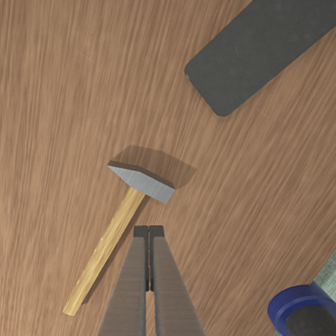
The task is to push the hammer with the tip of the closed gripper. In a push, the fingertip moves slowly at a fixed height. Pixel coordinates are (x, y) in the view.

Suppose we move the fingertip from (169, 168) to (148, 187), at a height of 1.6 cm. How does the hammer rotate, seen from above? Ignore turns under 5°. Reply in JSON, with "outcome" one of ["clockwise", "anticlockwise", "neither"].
{"outcome": "neither"}
